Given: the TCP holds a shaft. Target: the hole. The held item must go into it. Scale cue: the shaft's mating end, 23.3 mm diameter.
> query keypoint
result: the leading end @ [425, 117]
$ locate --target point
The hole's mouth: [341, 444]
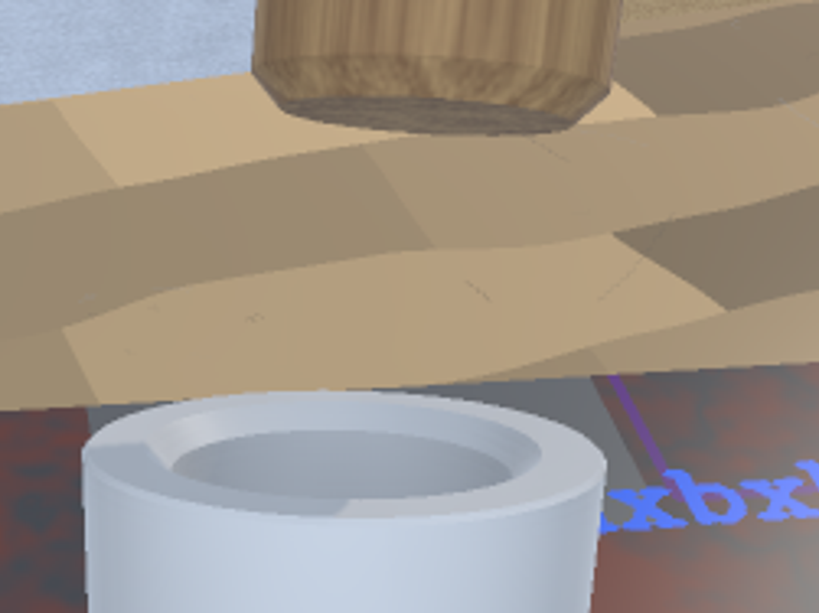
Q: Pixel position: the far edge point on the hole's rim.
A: [346, 406]

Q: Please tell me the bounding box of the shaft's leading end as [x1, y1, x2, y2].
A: [279, 95, 573, 136]

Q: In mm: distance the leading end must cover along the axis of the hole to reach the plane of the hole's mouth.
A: 20 mm

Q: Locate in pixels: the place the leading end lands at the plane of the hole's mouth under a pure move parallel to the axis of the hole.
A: [406, 427]

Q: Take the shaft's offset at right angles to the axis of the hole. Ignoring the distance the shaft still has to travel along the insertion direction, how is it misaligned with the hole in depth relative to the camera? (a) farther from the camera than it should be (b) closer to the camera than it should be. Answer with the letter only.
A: a

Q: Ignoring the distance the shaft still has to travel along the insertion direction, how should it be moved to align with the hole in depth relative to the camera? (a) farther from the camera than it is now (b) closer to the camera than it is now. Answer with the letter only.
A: b

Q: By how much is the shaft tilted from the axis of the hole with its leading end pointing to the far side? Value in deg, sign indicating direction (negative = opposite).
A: -9

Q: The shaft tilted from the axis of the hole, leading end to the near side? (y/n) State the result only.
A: yes

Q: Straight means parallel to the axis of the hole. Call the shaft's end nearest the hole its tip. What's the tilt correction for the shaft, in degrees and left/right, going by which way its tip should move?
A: 3° right

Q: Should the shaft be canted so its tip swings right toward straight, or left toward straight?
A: Right

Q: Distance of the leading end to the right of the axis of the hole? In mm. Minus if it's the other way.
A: 5
